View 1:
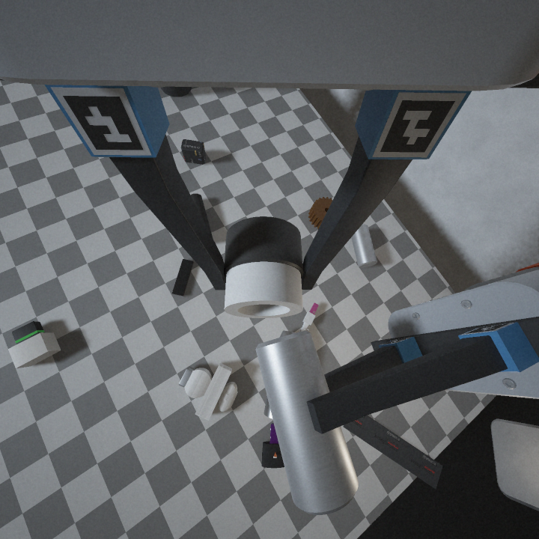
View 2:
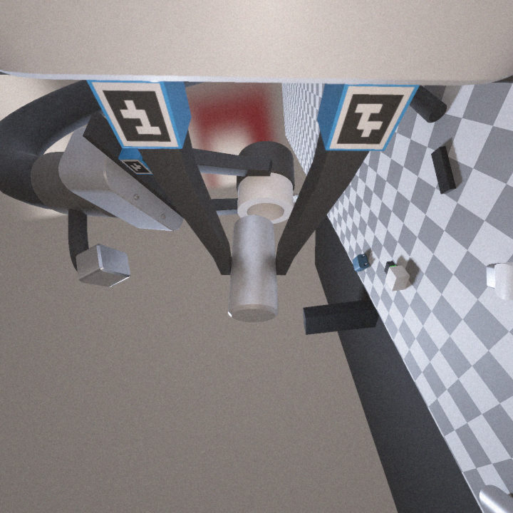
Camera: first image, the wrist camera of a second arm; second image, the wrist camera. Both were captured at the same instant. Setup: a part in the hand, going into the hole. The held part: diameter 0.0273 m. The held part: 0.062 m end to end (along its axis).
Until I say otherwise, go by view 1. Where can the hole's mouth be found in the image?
(263, 310)
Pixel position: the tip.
(282, 337)
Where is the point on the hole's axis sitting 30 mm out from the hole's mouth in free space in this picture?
(264, 372)
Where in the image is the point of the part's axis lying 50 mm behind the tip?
(316, 457)
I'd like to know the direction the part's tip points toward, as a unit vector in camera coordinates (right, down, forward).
[-0.27, -0.92, 0.30]
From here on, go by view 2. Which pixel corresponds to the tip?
(253, 226)
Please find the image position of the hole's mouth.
(265, 212)
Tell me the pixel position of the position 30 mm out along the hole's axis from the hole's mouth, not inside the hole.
(265, 251)
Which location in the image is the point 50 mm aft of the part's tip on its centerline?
(253, 295)
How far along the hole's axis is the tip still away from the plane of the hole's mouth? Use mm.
14.4 mm
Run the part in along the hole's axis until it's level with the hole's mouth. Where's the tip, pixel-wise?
(253, 207)
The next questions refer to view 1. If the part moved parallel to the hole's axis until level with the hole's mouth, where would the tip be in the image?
(281, 307)
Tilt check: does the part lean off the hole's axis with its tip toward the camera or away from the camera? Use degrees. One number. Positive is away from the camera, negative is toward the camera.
-5
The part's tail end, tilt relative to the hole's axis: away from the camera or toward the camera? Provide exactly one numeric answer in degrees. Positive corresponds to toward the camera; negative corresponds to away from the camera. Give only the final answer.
-5
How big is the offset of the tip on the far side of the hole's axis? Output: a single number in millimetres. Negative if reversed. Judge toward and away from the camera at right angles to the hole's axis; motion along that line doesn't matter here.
-6.2
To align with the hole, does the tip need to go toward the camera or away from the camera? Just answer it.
Away
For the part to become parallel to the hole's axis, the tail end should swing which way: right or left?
Left
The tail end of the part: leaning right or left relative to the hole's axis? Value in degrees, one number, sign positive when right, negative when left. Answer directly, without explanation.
15
